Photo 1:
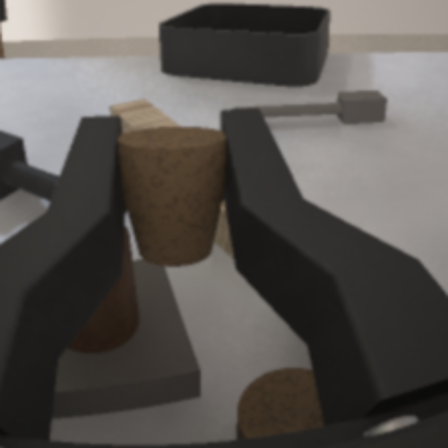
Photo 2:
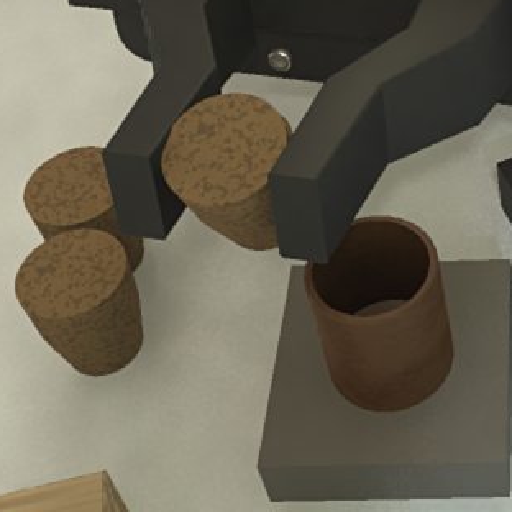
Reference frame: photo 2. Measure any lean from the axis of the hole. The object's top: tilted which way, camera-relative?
Toward the camera.
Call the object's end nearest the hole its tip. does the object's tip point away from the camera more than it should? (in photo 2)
yes
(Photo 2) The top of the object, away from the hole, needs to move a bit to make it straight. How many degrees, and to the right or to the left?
7.7° to the right
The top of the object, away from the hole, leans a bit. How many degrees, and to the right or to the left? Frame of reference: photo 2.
7.7° to the left
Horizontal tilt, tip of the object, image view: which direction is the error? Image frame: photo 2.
Right
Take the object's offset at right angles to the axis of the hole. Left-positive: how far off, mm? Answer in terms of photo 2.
15 mm
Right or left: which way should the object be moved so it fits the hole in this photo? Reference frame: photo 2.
right
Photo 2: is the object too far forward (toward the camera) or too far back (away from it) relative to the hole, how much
too far back, 17 mm
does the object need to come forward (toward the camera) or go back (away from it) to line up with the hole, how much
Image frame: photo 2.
forward, 17 mm
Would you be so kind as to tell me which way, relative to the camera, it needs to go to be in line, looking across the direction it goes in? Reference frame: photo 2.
Toward the camera
